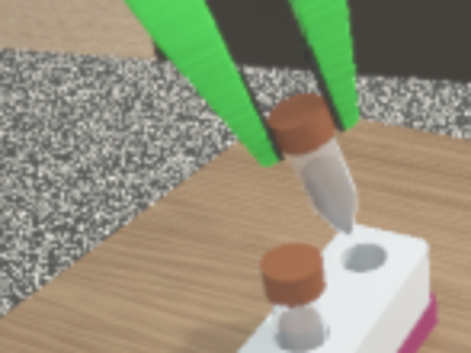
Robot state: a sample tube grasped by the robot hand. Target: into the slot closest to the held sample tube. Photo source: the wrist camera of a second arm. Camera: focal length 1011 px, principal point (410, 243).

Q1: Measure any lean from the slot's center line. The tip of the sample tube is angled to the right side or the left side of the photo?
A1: It is angled to the right side.
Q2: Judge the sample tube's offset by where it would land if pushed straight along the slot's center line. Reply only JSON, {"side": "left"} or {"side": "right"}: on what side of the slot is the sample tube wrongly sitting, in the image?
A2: {"side": "left"}
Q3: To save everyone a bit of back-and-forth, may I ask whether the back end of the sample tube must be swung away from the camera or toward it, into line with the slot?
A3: Away
